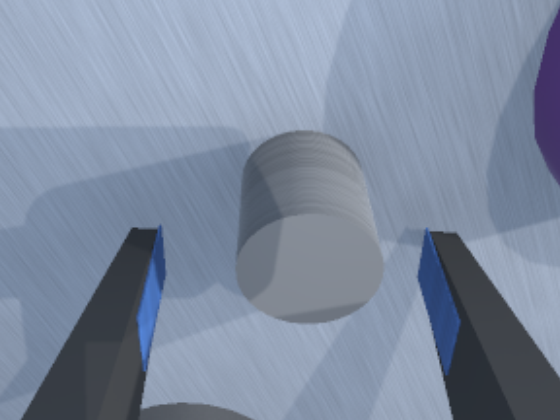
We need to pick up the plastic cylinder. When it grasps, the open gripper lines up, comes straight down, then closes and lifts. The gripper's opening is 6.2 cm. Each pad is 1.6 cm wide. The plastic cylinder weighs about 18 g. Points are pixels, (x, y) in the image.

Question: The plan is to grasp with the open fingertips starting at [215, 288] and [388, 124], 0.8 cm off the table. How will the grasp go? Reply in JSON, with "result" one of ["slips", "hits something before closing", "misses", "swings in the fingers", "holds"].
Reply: {"result": "holds"}
